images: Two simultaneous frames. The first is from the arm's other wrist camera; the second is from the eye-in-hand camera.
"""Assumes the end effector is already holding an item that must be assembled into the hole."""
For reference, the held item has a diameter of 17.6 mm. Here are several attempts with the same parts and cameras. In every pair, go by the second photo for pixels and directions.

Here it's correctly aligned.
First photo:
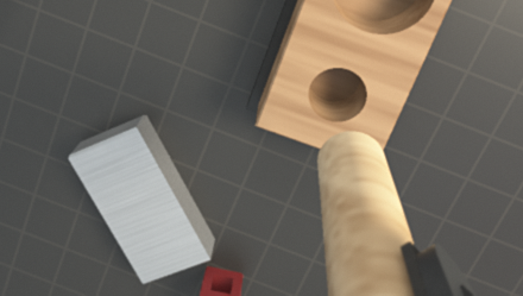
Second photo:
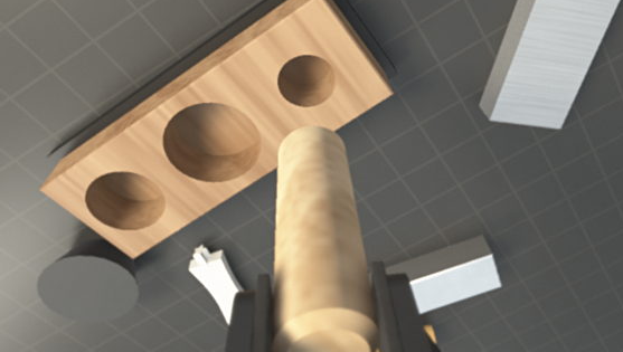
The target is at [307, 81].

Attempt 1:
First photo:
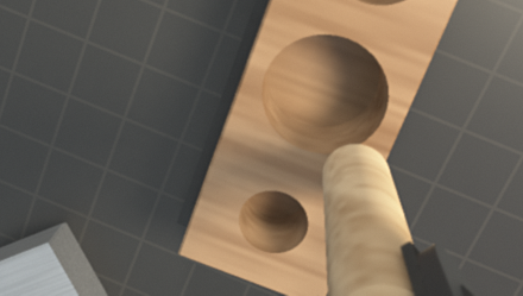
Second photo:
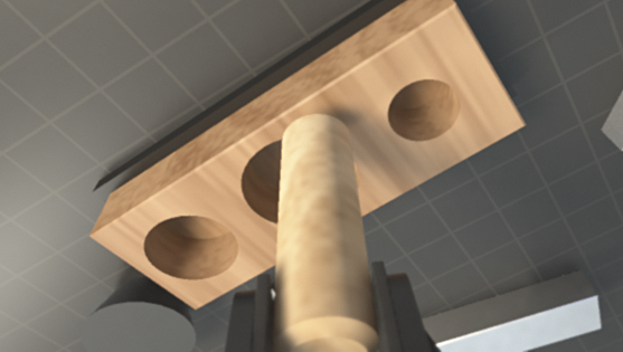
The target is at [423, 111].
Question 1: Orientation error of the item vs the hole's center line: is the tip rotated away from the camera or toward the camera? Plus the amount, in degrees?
Toward, 3 degrees

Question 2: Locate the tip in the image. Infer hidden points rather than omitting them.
[316, 136]

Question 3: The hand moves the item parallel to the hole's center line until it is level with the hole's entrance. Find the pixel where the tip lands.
[315, 125]

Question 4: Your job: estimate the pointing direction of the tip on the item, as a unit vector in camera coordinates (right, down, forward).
[-0.08, -0.52, 0.85]

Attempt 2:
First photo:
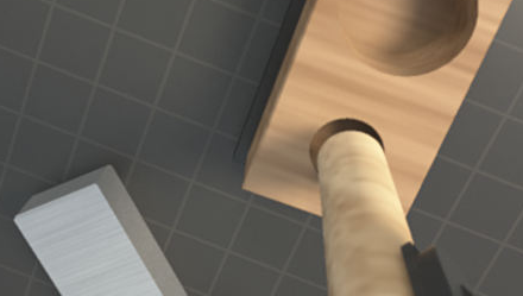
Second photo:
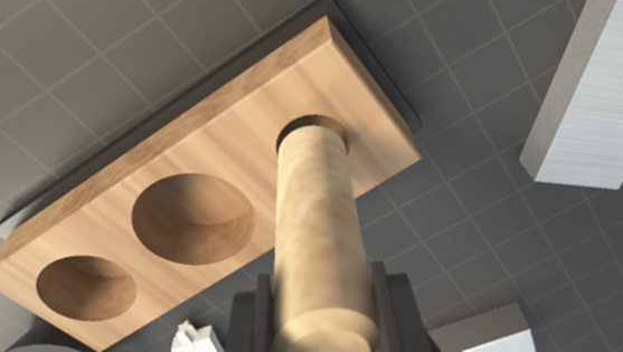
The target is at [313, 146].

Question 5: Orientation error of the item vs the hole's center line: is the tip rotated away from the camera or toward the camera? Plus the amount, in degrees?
0 degrees

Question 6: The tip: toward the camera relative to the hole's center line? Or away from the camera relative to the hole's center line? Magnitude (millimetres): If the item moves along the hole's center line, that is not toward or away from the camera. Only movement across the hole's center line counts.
Toward, 0.6 mm

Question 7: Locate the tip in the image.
[312, 149]

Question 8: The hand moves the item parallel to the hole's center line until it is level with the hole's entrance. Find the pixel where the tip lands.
[311, 144]

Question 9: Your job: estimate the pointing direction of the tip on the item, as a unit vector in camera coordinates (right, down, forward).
[-0.11, -0.43, 0.89]

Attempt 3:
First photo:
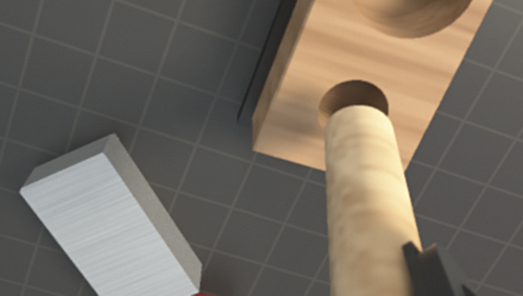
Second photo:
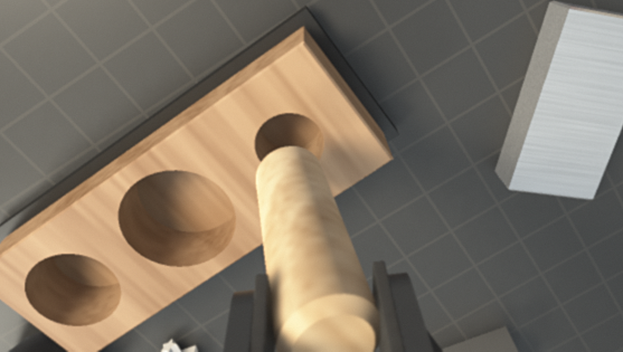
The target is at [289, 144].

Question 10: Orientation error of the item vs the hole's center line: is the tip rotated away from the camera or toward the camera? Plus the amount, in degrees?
Away, 2 degrees

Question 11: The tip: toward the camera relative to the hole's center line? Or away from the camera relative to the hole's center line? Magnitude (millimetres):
Away, 2.3 mm

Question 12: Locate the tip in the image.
[288, 172]

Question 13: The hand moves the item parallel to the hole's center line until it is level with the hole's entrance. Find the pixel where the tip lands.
[289, 151]

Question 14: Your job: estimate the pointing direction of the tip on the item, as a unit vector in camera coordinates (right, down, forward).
[-0.24, -0.29, 0.93]
